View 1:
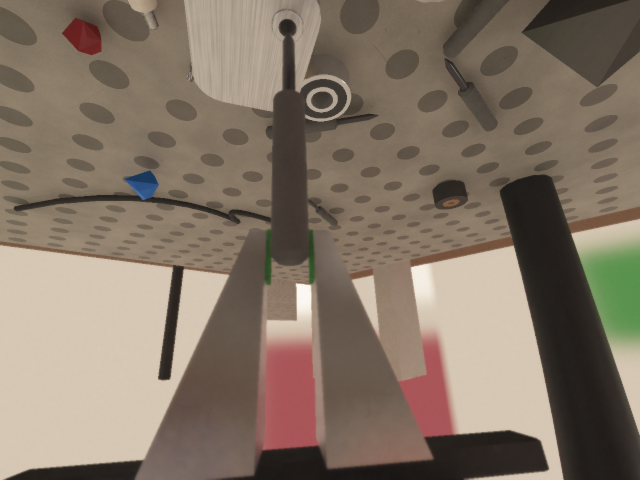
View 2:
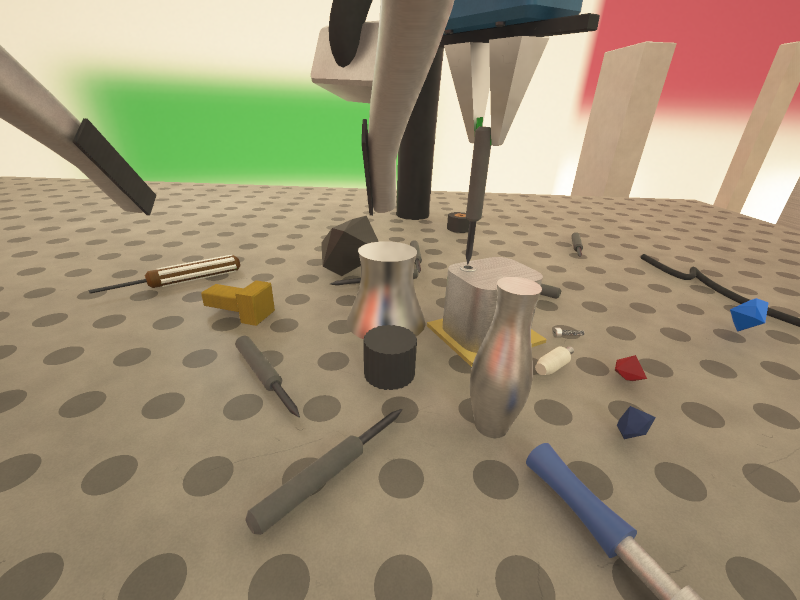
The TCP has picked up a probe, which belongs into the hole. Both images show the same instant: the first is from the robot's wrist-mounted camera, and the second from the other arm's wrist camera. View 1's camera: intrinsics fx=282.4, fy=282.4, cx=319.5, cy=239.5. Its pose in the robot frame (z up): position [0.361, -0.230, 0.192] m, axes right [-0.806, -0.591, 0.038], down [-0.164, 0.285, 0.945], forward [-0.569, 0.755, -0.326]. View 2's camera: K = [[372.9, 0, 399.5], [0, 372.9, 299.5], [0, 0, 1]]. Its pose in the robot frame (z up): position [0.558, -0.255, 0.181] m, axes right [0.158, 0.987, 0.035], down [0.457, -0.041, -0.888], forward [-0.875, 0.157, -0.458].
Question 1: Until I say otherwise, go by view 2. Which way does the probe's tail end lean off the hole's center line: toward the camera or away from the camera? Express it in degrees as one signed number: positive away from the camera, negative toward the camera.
0

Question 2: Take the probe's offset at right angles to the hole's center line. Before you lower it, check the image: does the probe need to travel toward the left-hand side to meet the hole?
No

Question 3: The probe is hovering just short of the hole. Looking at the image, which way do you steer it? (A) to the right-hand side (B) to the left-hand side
A

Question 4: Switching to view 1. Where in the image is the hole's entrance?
(287,28)

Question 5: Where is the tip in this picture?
(288,30)

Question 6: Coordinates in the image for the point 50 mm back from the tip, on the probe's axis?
(289,143)

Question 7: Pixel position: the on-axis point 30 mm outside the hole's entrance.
(287,90)

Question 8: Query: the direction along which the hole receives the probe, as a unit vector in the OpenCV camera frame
[-0.04, -0.94, 0.33]

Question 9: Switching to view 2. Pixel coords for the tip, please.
(467,264)

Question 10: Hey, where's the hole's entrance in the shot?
(468,267)

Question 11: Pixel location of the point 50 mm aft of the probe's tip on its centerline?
(476,192)

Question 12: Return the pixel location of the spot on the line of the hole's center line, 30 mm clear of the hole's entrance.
(473,225)

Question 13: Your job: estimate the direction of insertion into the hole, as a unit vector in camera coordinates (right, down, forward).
[-0.04, 0.89, 0.46]

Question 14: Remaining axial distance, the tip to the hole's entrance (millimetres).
2.0 mm

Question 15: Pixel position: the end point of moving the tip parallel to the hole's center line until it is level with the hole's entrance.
(467,267)

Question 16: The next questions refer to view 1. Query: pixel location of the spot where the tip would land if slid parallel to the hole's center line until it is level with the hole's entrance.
(288,26)
